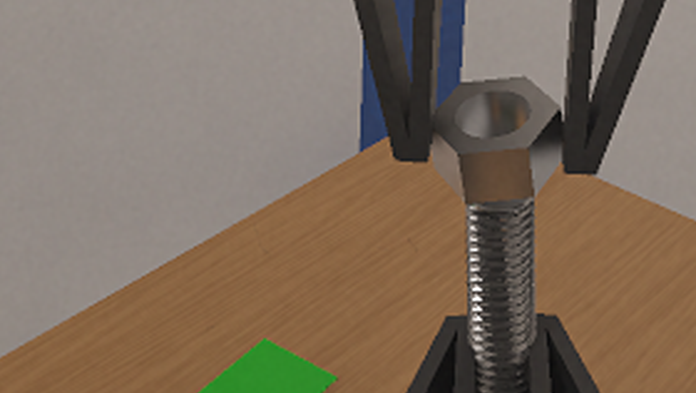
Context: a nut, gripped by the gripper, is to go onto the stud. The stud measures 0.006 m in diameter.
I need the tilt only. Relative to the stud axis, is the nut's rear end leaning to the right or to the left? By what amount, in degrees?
6° left

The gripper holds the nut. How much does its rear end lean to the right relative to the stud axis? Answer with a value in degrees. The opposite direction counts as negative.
-6

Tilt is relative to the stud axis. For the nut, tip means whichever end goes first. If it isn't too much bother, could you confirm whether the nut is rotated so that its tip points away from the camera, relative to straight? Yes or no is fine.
Yes

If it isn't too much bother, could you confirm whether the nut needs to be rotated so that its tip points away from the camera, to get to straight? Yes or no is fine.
No
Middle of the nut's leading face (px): (500,164)
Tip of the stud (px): (499,190)
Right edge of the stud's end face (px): (534,189)
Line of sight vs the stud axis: 58°
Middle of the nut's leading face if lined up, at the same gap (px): (499,163)
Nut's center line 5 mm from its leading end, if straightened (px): (499,109)
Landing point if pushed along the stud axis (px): (500,190)
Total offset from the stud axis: 0.1 mm
